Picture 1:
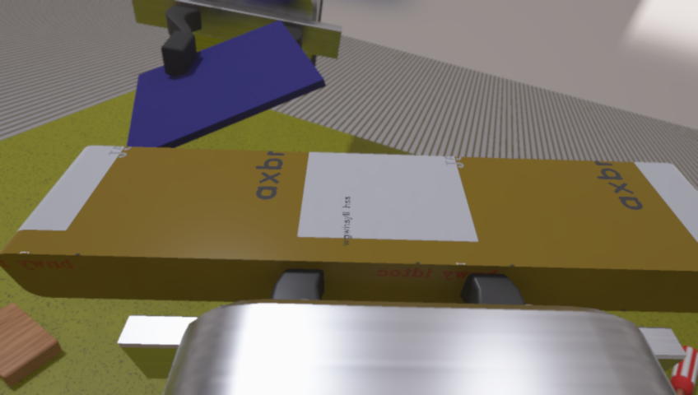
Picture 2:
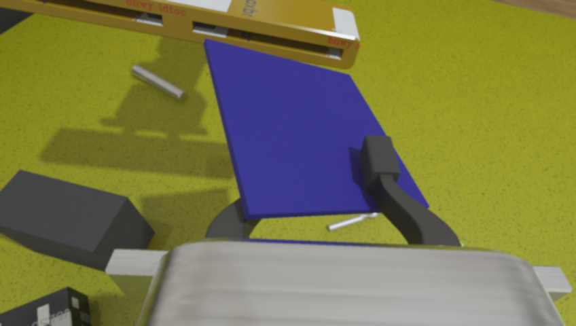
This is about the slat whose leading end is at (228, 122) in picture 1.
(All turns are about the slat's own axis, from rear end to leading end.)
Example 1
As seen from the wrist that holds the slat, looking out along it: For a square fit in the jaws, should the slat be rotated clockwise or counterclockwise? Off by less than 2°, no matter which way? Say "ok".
Counterclockwise
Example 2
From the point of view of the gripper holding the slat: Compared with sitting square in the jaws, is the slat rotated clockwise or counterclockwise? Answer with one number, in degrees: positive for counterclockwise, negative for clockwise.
-26
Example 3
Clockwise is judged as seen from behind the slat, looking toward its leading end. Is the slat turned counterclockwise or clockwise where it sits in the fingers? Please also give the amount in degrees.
Clockwise, 26°
